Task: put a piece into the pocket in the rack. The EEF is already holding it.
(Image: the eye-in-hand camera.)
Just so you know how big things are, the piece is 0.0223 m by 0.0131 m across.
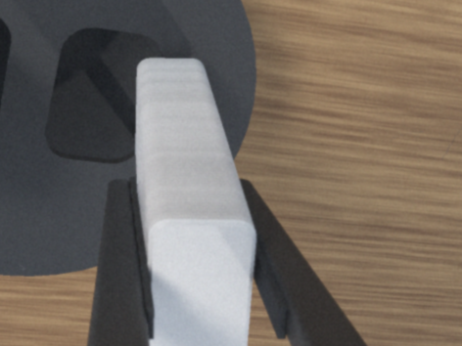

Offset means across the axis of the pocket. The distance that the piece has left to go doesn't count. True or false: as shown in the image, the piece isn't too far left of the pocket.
True

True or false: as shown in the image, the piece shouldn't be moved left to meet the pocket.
False

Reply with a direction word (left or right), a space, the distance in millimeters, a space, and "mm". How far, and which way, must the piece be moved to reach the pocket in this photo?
left 11.9 mm

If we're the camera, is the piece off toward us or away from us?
away from us

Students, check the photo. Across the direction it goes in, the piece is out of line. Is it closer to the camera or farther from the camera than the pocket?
Farther

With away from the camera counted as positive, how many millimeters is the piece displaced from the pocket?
5.5 mm

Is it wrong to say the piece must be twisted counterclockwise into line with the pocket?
Yes

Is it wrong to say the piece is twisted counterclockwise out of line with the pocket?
No

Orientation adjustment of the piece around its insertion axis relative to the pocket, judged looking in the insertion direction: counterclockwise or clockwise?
clockwise

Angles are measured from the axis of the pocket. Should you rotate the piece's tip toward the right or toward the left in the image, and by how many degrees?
Toward the left, 6°

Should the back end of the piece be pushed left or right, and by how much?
Right, 6°

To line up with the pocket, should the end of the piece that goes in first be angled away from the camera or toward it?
toward
